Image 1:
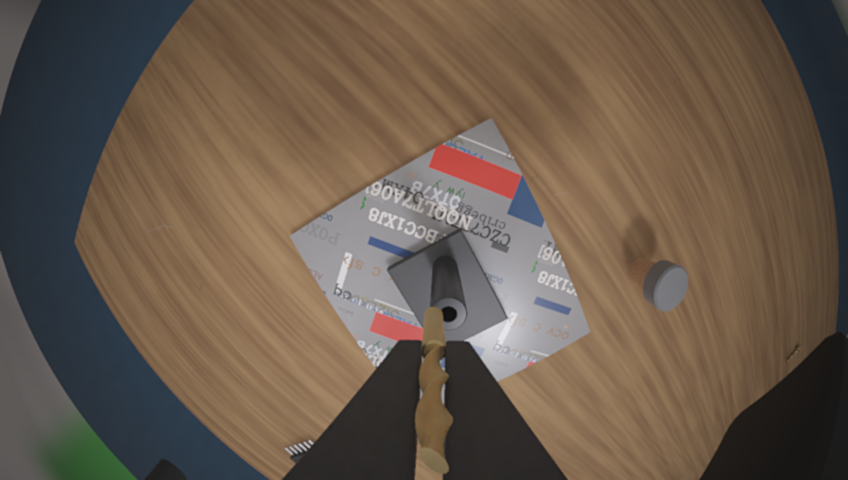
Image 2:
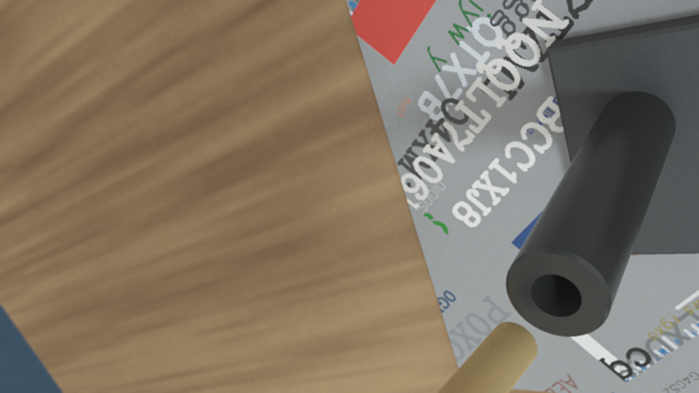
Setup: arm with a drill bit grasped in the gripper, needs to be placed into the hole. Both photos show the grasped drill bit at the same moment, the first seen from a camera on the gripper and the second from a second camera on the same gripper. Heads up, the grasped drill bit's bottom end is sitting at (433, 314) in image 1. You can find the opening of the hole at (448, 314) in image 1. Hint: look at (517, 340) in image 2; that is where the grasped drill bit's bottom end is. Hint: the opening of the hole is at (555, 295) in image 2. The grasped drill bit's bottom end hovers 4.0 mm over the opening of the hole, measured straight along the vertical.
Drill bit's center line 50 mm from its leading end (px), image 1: (434, 429)
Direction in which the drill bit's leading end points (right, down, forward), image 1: [0.04, -0.03, 1.00]
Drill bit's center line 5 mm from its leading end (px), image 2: (495, 366)
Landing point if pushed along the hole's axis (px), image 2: (528, 317)
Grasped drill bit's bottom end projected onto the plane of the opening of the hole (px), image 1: (433, 308)
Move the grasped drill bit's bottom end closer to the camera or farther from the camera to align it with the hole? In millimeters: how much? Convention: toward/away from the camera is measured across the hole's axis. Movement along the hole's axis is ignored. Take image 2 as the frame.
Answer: Closer, 4 mm
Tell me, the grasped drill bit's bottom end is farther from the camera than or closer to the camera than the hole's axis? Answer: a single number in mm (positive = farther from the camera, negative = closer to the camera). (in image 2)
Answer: 4
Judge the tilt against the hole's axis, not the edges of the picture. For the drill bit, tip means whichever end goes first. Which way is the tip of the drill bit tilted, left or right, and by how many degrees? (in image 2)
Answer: Right, 8 degrees
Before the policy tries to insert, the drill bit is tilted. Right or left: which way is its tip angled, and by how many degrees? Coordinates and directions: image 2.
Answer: Right, 8 degrees
